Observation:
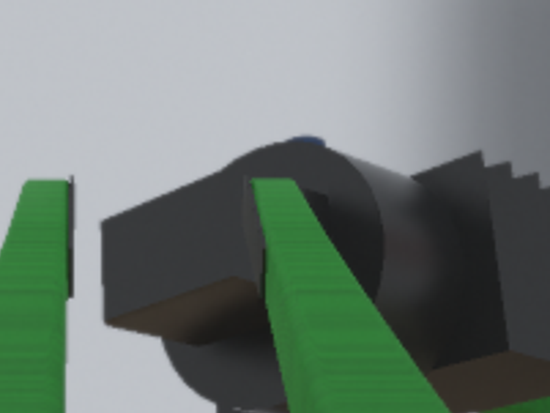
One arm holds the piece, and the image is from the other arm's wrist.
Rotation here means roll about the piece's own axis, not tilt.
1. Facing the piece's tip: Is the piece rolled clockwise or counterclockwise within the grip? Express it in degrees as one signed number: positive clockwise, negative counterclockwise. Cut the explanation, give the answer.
-12
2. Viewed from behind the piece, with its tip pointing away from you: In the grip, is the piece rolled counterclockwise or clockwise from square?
clockwise
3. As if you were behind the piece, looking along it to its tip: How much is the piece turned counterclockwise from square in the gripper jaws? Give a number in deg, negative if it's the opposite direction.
-12
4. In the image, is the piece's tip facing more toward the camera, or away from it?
toward
